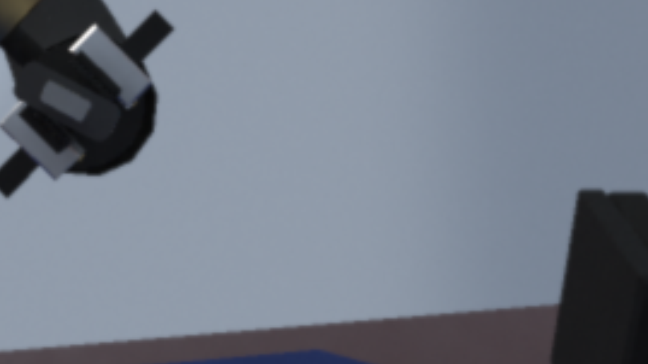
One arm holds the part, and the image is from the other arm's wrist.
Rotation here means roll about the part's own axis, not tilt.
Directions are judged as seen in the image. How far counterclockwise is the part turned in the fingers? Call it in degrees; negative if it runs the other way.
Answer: 16.5
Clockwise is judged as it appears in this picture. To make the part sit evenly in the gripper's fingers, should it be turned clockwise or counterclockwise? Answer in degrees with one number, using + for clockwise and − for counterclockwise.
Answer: 16.5
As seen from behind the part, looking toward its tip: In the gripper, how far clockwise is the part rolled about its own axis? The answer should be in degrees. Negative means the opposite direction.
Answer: 16.5
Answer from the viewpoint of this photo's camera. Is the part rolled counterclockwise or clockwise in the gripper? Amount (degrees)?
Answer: 16.5° counterclockwise
